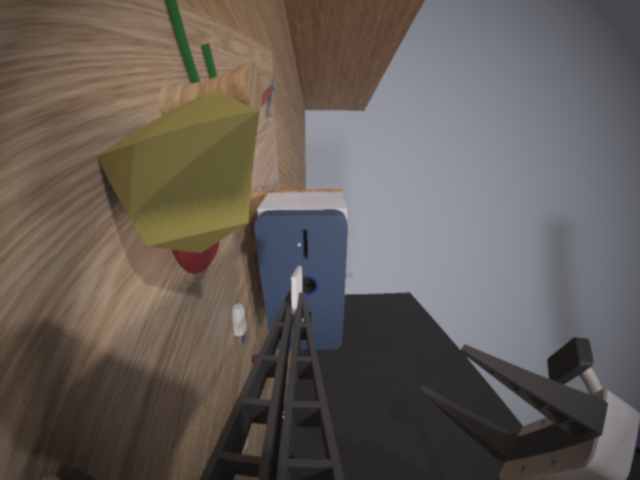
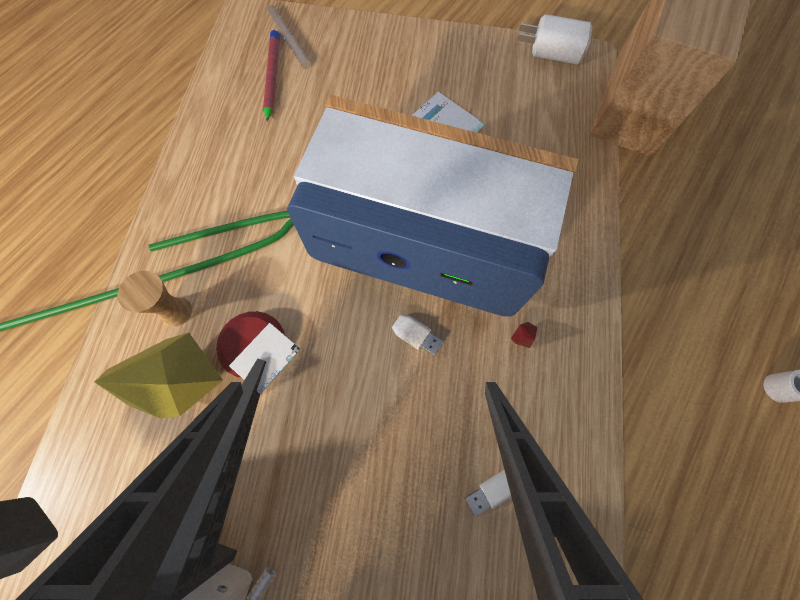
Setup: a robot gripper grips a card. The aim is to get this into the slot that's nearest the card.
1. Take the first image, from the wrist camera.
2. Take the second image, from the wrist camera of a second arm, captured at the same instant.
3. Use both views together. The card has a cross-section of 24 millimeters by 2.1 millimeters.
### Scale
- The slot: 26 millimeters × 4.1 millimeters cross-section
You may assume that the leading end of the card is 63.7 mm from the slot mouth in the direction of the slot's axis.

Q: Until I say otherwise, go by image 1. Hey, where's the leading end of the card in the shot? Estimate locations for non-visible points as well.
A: (300, 286)
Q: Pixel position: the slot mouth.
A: (305, 244)
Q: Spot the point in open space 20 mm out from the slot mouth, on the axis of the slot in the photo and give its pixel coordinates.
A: (303, 256)
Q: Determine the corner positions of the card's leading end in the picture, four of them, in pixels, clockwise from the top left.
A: (298, 265), (301, 266), (302, 306), (298, 306)
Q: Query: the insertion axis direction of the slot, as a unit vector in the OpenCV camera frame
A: [0.00, -0.43, 0.90]
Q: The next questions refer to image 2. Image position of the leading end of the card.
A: (285, 335)
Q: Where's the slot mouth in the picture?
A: (332, 242)
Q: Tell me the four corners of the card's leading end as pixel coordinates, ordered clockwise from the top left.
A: (269, 322), (270, 323), (301, 349), (300, 348)
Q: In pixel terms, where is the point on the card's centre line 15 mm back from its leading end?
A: (266, 356)
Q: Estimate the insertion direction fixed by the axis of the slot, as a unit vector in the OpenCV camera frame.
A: [0.30, -0.90, 0.31]
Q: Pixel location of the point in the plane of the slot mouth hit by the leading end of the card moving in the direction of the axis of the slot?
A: (325, 240)
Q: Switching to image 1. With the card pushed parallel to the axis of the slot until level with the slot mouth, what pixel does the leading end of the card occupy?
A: (305, 239)
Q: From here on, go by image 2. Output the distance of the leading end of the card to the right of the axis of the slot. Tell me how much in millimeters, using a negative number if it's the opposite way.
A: -4
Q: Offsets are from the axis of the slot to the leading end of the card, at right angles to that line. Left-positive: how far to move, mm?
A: -4 mm
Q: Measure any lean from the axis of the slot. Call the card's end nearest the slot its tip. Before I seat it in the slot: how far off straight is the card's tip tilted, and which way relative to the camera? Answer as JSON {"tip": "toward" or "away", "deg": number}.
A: {"tip": "toward", "deg": 7.7}
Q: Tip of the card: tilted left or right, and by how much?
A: Right by 20.1°
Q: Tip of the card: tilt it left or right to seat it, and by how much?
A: Left by 20.1°
